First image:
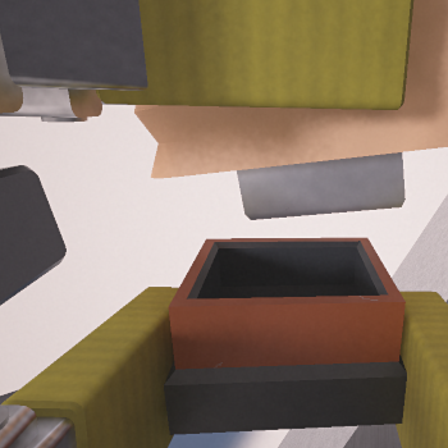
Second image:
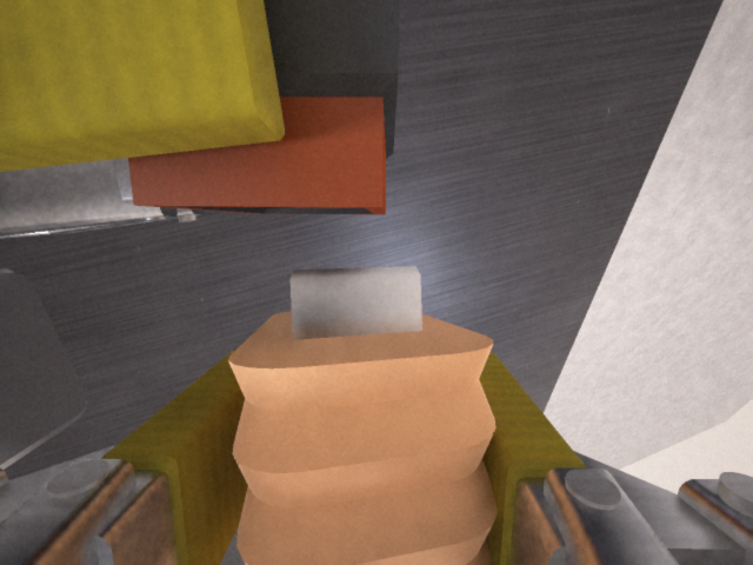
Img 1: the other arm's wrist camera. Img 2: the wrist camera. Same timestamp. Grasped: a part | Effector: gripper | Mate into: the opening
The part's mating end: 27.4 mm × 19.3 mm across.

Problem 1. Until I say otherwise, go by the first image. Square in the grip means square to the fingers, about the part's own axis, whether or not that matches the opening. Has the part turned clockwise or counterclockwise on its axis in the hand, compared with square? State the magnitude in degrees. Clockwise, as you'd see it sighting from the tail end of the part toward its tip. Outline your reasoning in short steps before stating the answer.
Across its tip, its midline runs from (264, 206) to (397, 194)
Square in the fingers, that would run from (262, 210) to (395, 191)
So it's rolled about 13° clockwise
Answer: 13° clockwise
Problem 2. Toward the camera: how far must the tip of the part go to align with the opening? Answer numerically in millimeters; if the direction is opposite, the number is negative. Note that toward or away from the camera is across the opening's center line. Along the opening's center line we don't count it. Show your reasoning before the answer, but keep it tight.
The first image: tip at (329, 200), opening at (289, 264)
The second image: tip at (348, 269), opening at (299, 211)
Let g be the gap along the axis, d the offset away from the first image's camera, and s the offset to the right in the first image
s ≈ 7.3 mm
In the first image it looks 12.3 mm out along the axis: 0.9 g + 0.43 d - 0.03 s = 12.3
In the second image it looks 8.5 mm across the axis (right is positive): 0.98 d + 0.18 s = 8.5
Solving: g = 10.4 mm, d = 7.3 mm
Answer: 7.3
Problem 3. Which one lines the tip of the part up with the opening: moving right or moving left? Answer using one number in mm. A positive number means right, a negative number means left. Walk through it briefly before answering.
Tip at (329, 200), opening at (289, 264)
Gap along the axis ≈ 10.4 mm
Pushed straight in, it lands at (327, 249)
Its miss has a component of 37.9 px right
Scale that way ≈ 5.18 px/mm
Offset = 37.9 / 5.18 = 7.3 mm
Answer: -7.3
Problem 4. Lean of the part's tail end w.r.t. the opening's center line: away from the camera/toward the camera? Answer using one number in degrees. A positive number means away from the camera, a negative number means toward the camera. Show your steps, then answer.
Tip at (329, 200)
10 mm back along its center line: (322, 148)
If it were straight, that would be at (330, 148)
The difference has a component of 0.3 px away from the camera
At about 0.74 px/mm, that's 0.3 / 0.74 = 0.4 mm
Its tail end leans asin(0.4 / 10) = 2° that way, so its tip points toward the camera
Answer: 2
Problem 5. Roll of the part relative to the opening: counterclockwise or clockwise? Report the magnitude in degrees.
13° clockwise
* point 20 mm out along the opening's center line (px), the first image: (289, 155)
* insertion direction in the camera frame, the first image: [-0.02, 0.95, 0.31]
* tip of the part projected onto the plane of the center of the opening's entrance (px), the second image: (347, 213)
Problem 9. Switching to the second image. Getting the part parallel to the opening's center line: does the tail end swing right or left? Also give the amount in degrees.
1° left
